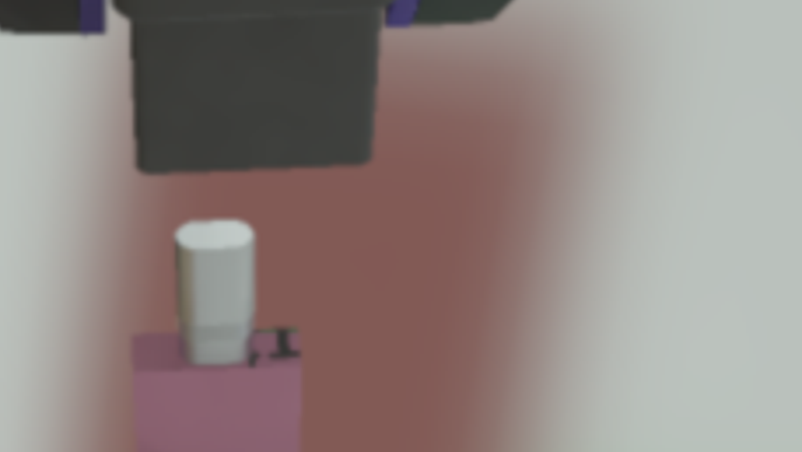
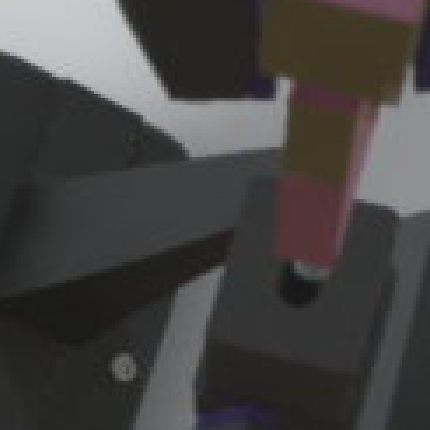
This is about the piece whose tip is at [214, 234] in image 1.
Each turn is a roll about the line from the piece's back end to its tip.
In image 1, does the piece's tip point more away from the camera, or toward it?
toward

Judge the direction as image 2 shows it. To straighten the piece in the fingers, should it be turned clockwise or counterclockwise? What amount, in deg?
19° counterclockwise

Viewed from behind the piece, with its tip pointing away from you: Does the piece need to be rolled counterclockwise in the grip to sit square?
yes

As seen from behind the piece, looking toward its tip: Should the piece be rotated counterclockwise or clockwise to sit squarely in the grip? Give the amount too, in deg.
19° counterclockwise

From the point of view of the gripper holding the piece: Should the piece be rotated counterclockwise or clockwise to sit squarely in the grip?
counterclockwise
